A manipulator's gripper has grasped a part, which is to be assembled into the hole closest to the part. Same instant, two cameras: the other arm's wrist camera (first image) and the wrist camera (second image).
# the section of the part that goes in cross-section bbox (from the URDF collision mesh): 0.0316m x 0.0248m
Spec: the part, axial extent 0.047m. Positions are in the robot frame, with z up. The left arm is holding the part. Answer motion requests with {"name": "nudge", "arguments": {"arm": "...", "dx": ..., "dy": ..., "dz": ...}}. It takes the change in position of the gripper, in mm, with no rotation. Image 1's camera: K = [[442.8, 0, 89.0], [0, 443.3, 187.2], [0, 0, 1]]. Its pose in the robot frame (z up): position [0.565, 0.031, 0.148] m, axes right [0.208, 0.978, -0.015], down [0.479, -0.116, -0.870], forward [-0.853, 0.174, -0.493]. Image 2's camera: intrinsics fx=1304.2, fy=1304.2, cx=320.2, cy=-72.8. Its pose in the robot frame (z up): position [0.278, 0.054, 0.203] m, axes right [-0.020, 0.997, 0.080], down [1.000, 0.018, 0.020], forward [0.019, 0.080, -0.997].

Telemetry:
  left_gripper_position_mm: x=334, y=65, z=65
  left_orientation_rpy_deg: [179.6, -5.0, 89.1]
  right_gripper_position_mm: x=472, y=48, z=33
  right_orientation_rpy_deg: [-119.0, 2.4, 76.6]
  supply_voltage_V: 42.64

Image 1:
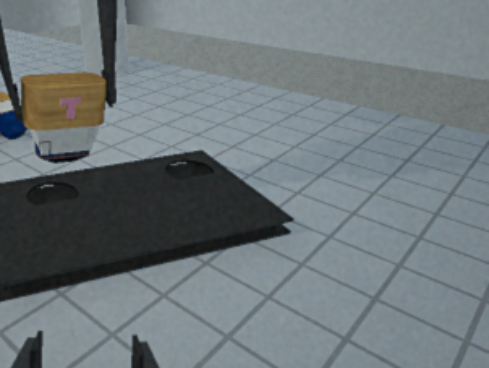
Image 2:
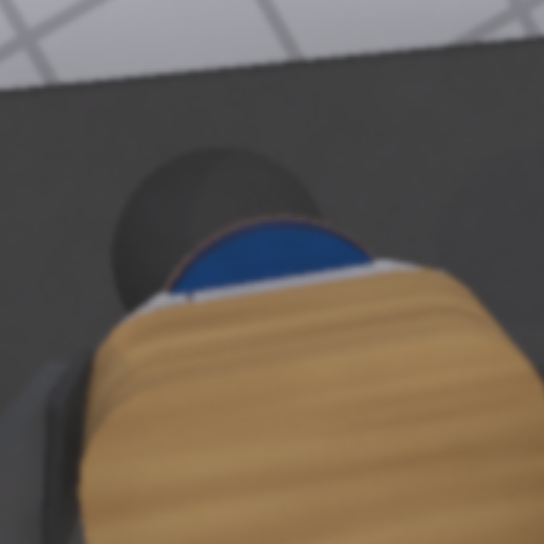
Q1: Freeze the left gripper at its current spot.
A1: {"name": "nudge", "arguments": {"arm": "left", "dx": 0, "dy": 0, "dz": 0}}

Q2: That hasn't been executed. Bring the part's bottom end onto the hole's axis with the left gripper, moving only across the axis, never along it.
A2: {"name": "nudge", "arguments": {"arm": "left", "dx": -3, "dy": -7, "dz": 0}}

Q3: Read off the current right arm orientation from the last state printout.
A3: [-119.0, 2.4, 76.6]
